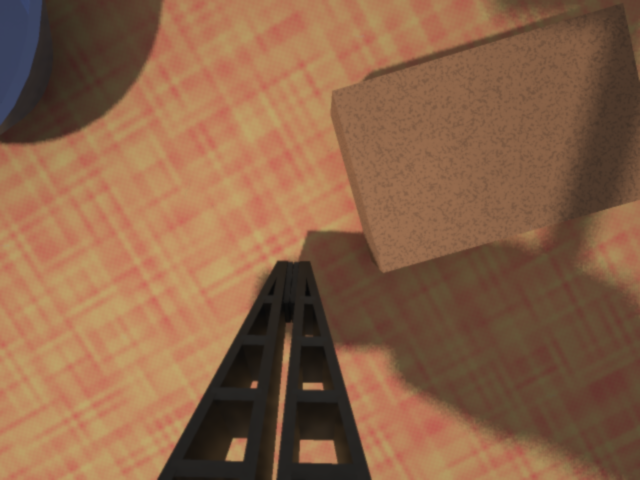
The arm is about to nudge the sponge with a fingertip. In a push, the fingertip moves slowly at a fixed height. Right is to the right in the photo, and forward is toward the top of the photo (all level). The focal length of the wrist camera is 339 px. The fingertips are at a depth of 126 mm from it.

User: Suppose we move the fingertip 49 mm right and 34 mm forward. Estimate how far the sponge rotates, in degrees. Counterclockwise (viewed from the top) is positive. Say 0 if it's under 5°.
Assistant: 0

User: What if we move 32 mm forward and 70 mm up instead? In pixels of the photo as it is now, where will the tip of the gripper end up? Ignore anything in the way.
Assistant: (255, 146)

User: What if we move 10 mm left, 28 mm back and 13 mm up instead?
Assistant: (261, 361)

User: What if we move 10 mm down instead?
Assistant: (296, 267)
